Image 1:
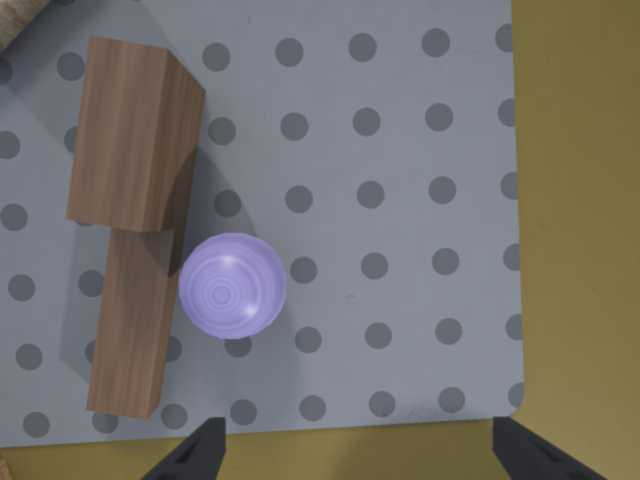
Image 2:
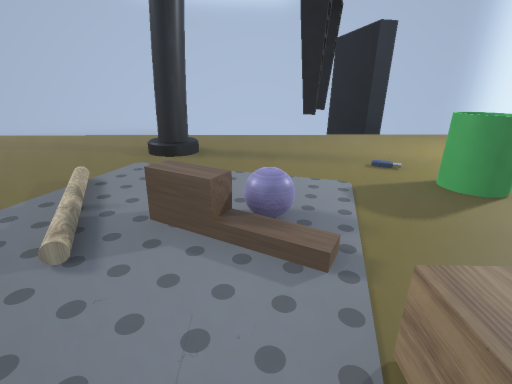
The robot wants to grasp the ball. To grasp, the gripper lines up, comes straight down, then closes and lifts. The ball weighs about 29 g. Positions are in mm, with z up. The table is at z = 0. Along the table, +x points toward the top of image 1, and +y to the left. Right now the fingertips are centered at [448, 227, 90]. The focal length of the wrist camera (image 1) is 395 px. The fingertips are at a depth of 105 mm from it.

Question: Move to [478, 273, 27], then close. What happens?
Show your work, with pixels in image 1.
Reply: Open fingertips: [152, 282] and [320, 282]
Their height above the table: 27 mm
Way in: clear.
The fingers overlap it by 18 mm from their tips.
Width at the pads: 43 mm
Once gripped, the pads press on it about 10° from head-on.
Weight: about 29 g
Center of mass: [234, 285], 2 mm horizontally from the middle of where it's gripped
The pads can hold that.
Answer: It's held firmly, and lifts cleanly.
